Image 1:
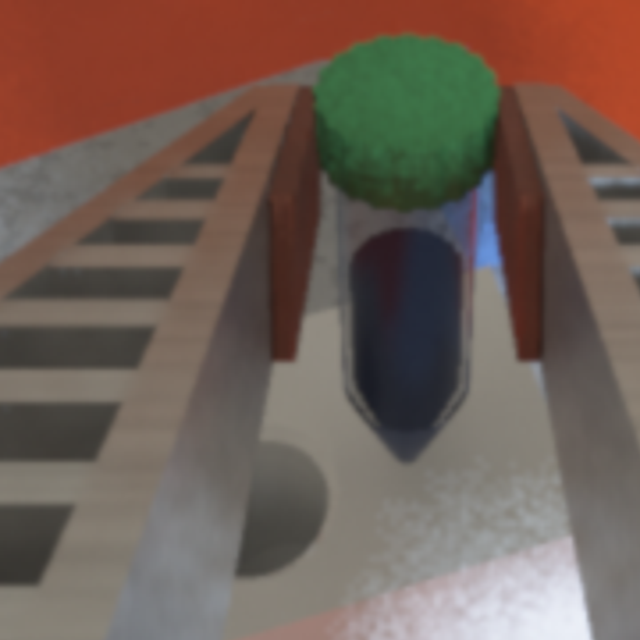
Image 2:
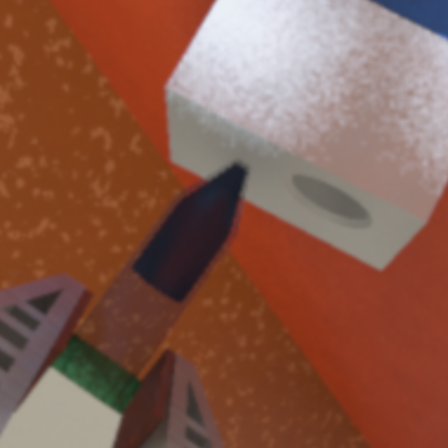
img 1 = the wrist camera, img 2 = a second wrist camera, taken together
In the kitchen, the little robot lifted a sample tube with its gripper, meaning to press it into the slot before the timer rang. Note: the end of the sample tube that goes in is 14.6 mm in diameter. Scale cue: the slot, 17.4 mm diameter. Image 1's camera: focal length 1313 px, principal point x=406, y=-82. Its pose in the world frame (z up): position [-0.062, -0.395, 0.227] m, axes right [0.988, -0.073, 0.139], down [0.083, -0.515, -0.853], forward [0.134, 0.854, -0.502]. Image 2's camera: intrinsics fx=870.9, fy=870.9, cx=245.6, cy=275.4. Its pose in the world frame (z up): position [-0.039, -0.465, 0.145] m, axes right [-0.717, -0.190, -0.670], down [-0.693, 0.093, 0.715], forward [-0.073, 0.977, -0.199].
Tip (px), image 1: x=406, y=450
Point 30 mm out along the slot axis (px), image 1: x=206, y=335
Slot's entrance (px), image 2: x=327, y=202
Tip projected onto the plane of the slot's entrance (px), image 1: x=407, y=456
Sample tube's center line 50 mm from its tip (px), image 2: x=97, y=366
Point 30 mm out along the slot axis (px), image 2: x=259, y=330
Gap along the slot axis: 1.2 mm
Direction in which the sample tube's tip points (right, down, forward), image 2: [0.56, -0.80, 0.20]

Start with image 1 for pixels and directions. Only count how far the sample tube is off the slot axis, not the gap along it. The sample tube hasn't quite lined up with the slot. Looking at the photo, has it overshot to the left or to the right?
It has overshot to the right.

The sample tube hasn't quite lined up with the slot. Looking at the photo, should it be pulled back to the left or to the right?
It should be pulled back to the left.

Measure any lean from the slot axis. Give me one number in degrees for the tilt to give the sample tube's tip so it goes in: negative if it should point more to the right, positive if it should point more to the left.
-6°
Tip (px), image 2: x=243, y=164
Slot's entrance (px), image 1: x=254, y=499
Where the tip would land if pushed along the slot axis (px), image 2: x=246, y=159
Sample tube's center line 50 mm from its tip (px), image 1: x=406, y=129
